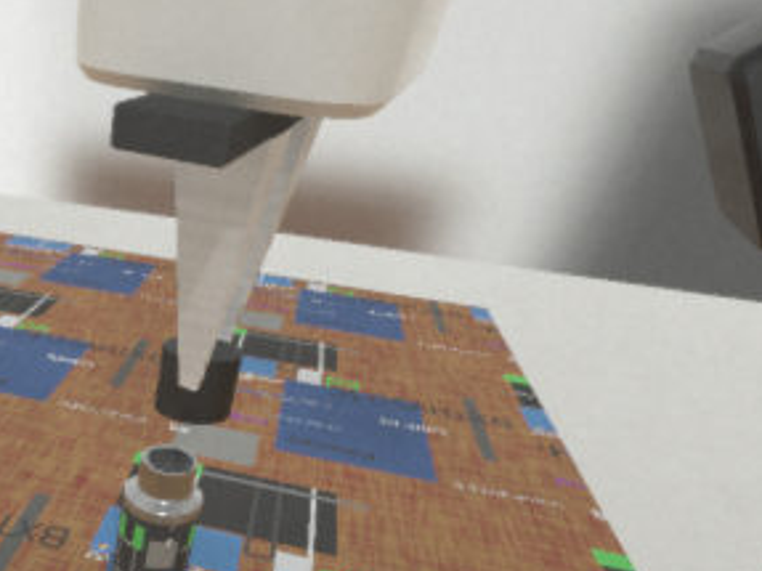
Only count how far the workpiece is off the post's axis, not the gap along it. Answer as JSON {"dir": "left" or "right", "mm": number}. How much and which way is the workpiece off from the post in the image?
{"dir": "right", "mm": 3}
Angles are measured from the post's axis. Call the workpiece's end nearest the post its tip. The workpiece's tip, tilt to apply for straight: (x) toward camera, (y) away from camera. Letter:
y
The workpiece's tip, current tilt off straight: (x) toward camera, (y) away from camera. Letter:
x
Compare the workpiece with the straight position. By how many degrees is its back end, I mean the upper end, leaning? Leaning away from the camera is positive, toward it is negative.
+4°
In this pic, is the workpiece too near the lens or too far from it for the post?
Too far
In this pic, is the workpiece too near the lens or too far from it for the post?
Too far
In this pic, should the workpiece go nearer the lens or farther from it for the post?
Nearer
